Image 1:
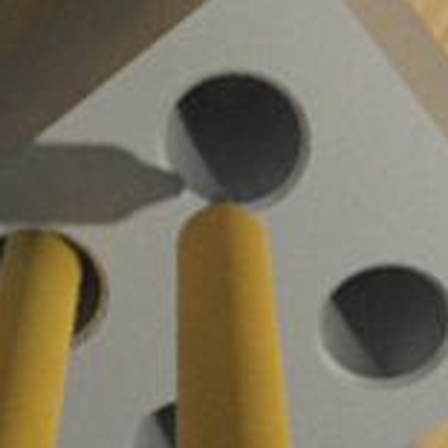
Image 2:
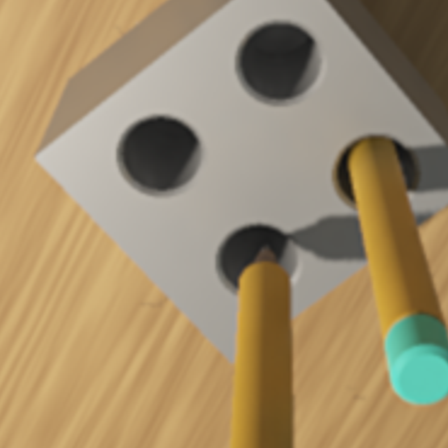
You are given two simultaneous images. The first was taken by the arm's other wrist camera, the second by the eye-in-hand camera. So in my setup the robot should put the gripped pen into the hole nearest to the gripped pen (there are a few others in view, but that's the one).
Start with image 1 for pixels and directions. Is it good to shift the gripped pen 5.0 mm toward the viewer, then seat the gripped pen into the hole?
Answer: Not yet. Tilt the gripped pen's tail end 2.8° away from the viewer, pivoting on its leading end. Then make that move, and guide it straight in.
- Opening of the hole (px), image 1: (232, 144)
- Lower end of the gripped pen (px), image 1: (219, 197)
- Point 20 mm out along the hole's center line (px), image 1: (233, 222)
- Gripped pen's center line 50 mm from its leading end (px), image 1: (231, 413)
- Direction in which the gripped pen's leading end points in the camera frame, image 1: [0.00, -0.56, 0.83]
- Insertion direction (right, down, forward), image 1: [0.02, -0.60, 0.80]
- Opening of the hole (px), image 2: (259, 262)
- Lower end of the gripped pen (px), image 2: (266, 247)
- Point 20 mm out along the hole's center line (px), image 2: (259, 312)
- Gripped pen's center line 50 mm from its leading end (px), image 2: (263, 403)
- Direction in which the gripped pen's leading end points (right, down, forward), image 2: [-0.02, -0.34, 0.94]
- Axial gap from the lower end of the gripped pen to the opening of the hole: 3.3 mm
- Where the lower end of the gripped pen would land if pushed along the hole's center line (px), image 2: (266, 239)
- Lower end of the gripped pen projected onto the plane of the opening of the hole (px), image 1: (219, 184)
